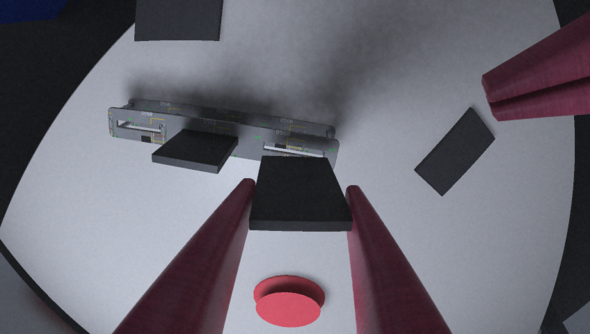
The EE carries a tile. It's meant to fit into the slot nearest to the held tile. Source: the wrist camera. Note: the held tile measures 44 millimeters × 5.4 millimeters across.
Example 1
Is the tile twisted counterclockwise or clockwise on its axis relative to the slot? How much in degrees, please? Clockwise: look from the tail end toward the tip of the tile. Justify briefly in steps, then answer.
Across its tip, its midline runs from [262, 159] to [326, 161]
Matched to the slot, that would run from [262, 155] to [326, 164]
So it's rolled about 6° counterclockwise
=> Counterclockwise, 6°

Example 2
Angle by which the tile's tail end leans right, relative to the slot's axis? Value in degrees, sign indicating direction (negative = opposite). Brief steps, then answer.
Tip at [294, 160]
50 mm back along its center line: [298, 194]
If it were straight, that would be at [289, 200]
The difference has a component of 7.9 px right
At about 1.96 px/mm, that's 7.9 / 1.96 = 4.0 mm
Its tail end leans asin(4.0 / 50) = 5° that way, so its tip points left
=> 5

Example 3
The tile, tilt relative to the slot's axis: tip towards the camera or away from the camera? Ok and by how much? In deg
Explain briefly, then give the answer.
If it were straight, the tile would be seen about 24° from end-on
It's seen about 20° from end-on
Its tail end leans 24 - 20 = 4° towards the camera, so its tip points away from the camera
=> Away, 4°
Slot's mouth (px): [294, 150]
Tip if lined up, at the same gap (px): [293, 158]
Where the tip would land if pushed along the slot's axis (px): [295, 152]
